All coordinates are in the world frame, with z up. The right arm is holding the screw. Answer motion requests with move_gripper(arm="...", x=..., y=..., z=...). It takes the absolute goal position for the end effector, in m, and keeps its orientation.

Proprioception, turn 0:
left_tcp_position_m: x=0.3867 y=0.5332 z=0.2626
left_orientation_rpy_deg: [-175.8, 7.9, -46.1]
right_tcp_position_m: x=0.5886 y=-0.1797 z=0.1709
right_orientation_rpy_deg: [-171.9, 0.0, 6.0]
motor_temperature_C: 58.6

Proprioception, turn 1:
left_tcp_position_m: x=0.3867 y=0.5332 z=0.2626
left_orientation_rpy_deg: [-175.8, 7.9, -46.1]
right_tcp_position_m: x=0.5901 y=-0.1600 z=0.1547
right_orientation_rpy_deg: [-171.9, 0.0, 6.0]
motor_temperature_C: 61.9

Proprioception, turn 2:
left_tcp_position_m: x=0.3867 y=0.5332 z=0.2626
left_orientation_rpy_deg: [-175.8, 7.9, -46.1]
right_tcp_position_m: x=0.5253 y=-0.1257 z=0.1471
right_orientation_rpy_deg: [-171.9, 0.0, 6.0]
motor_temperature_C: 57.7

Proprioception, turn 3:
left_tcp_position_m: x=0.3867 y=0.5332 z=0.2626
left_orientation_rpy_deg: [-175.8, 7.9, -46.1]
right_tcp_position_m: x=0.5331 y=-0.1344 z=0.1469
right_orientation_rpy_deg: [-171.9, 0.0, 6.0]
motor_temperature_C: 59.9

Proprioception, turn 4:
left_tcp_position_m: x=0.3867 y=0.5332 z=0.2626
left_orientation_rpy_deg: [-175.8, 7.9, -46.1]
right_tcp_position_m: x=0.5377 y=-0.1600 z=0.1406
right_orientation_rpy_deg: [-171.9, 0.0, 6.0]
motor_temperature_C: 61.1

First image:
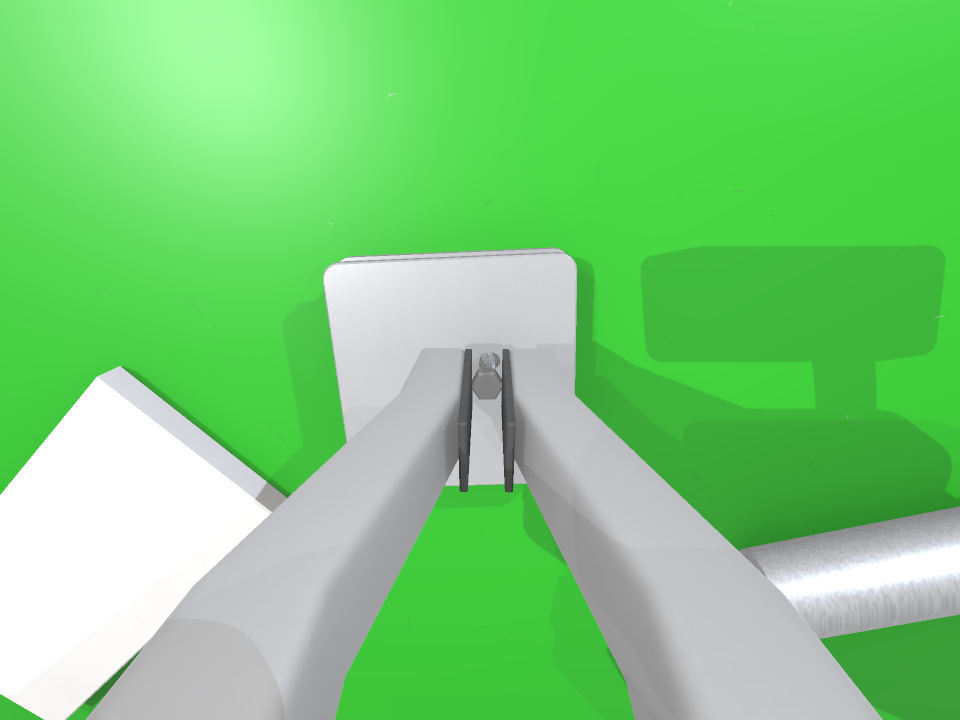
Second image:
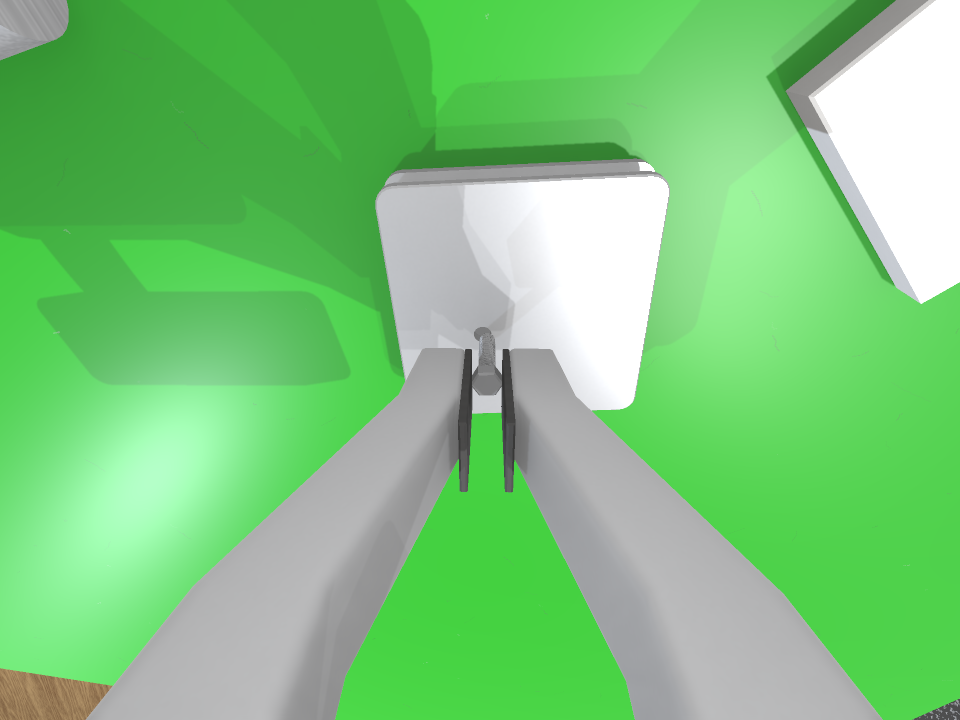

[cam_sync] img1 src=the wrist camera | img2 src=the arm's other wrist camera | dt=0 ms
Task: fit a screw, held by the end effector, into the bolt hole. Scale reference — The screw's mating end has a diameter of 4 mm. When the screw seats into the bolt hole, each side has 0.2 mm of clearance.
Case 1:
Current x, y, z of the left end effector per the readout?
x=0.3867 y=0.5332 z=0.2626
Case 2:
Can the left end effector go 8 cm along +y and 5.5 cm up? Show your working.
Now at x=0.3867 y=0.5332 z=0.2626
Move by x=0.0000 y=0.0800 z=0.0550
x: 0.3867 + 0.0000 = 0.3867
y: 0.5332 + 0.0800 = 0.6132
z: 0.2626 + 0.0550 = 0.3176
Answer: move_gripper(arm="left", x=0.3867, y=0.6132, z=0.3176)
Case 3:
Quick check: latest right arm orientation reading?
[-171.9, 0.0, 6.0]
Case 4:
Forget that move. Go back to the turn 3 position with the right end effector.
move_gripper(arm="right", x=0.5331, y=-0.1344, z=0.1469)
